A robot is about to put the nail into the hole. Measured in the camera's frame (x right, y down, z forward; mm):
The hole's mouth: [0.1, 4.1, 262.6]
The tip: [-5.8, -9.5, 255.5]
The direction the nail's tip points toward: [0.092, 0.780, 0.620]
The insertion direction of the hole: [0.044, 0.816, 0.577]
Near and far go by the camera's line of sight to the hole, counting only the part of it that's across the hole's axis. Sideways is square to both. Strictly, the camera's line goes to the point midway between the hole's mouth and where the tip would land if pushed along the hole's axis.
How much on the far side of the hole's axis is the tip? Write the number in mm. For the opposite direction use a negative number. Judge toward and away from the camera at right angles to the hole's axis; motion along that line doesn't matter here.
+2
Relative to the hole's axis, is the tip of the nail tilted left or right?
Right
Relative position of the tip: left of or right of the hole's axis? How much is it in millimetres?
Left, 5 mm
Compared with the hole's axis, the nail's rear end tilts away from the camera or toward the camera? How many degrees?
Toward, 3°
